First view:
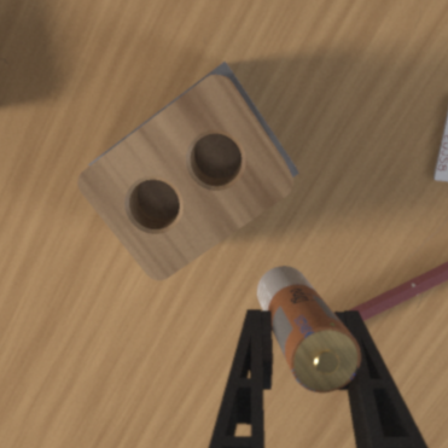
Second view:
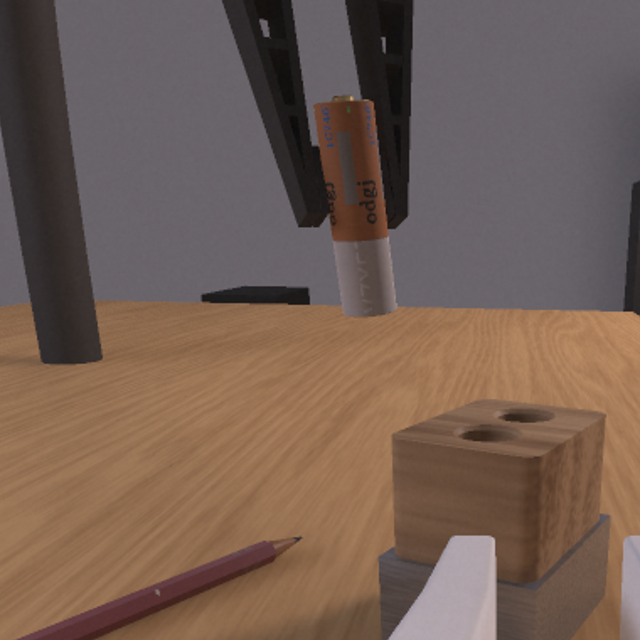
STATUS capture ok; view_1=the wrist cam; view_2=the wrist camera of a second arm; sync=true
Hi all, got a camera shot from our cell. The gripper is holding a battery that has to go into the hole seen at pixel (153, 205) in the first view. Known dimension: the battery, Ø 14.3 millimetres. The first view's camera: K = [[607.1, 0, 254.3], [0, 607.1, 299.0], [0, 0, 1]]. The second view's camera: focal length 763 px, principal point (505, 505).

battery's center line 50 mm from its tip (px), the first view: (326, 360)
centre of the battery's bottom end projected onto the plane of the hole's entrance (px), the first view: (277, 261)
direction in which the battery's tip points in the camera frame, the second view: [0.05, 0.90, 0.43]
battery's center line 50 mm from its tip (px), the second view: (343, 102)
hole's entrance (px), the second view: (524, 415)
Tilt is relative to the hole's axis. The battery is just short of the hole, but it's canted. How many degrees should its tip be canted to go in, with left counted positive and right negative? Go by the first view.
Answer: -7°
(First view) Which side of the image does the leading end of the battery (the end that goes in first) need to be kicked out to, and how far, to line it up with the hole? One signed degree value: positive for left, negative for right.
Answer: -7°
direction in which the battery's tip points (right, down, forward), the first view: [-0.13, -0.29, 0.95]
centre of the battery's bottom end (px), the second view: (370, 312)
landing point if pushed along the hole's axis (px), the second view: (374, 414)
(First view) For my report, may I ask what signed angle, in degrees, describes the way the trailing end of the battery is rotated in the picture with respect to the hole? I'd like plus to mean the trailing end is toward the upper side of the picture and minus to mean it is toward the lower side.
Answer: +3°
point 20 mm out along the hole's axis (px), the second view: (526, 344)
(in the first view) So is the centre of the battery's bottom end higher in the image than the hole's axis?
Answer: no
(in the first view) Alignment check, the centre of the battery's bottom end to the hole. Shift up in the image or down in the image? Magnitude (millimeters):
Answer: up, 18.2 mm
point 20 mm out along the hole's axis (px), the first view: (143, 219)
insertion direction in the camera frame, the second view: [-0.02, 0.94, 0.34]
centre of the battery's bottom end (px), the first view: (282, 290)
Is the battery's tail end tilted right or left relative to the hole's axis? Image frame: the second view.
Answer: left
